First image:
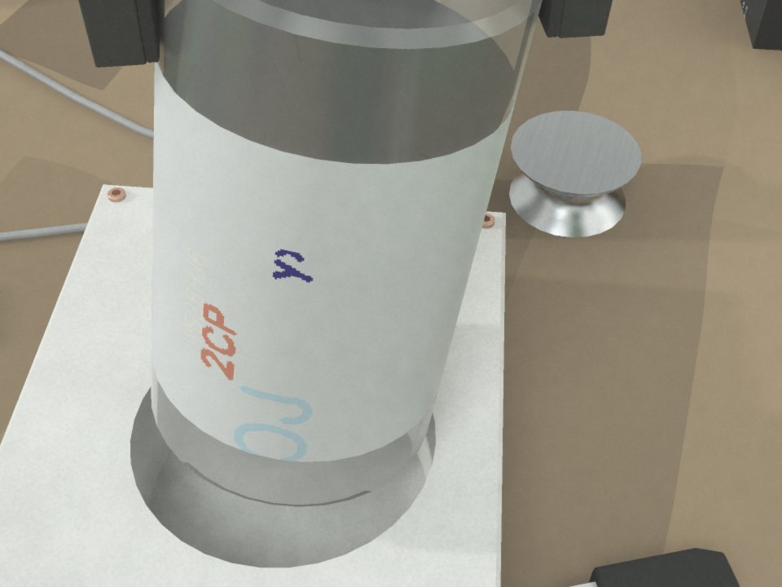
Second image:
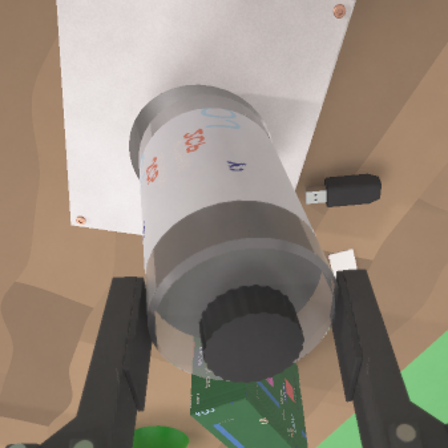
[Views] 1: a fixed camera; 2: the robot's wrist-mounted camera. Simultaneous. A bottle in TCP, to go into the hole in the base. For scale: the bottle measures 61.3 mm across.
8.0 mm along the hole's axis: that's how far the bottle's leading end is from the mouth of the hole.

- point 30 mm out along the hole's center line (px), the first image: (276, 344)
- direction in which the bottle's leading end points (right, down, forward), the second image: [-0.21, -0.69, 0.69]
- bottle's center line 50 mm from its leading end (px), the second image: (221, 220)
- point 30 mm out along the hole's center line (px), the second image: (200, 193)
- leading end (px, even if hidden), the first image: (292, 399)
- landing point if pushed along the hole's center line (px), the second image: (207, 151)
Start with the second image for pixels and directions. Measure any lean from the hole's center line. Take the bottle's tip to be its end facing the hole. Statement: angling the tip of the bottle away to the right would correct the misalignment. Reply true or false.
true
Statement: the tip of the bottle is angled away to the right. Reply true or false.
false
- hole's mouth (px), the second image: (202, 156)
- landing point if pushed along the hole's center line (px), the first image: (293, 420)
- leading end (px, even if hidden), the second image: (206, 160)
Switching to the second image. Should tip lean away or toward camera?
toward
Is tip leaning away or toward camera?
away
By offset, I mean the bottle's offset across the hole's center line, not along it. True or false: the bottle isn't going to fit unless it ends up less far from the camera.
False
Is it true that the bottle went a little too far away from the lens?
No
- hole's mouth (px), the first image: (284, 431)
